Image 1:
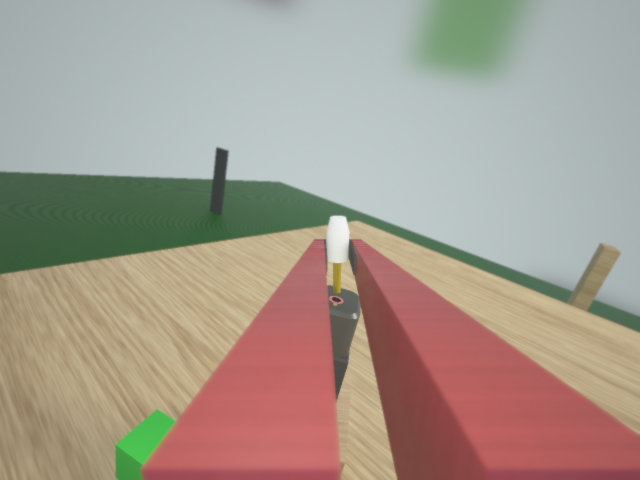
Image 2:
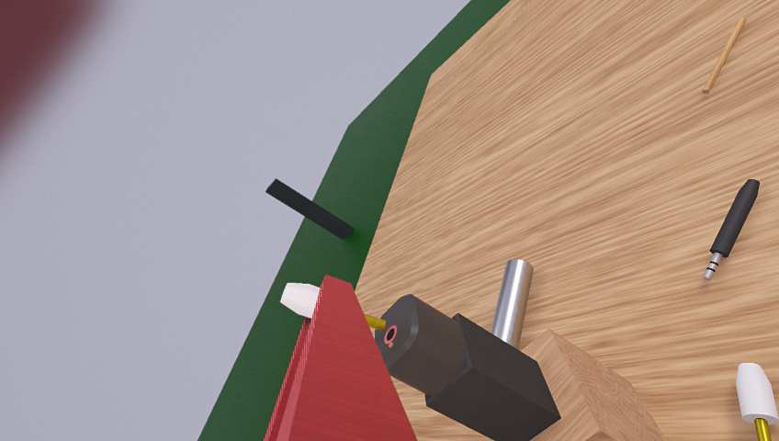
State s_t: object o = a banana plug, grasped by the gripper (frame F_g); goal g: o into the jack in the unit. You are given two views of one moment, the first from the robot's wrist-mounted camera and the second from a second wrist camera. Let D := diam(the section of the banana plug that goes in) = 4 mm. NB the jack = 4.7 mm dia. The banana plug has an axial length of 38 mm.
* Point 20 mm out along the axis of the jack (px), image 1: [346, 263]
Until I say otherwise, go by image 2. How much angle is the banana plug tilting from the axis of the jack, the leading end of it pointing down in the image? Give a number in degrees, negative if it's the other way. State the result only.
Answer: -10.0
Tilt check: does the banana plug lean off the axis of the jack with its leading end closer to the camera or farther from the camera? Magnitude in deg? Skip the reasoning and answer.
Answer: Closer, 7.7°
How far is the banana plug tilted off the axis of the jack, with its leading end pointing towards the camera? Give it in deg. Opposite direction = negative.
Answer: 7.7
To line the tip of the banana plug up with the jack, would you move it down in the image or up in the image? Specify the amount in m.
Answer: Down, 0.0016 m
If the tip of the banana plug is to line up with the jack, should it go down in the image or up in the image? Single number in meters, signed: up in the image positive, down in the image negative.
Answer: -0.0016
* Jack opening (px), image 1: [336, 299]
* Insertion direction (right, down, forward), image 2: [0.78, 0.52, 0.33]
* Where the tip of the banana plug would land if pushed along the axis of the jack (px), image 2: [388, 328]
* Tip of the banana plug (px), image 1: [336, 292]
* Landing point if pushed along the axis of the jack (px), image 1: [335, 295]
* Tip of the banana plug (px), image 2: [384, 326]
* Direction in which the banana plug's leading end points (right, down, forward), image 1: [0.00, 0.96, 0.29]
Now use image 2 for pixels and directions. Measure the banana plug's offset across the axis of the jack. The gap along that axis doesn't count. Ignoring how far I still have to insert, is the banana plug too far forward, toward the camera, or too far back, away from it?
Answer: It's too far back.
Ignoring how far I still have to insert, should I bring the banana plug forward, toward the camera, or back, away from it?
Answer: I should bring it forward.
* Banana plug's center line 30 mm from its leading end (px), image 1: [337, 234]
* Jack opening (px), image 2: [390, 334]
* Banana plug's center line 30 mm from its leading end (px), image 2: [307, 300]
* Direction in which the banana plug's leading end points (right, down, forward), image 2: [0.90, 0.36, 0.24]
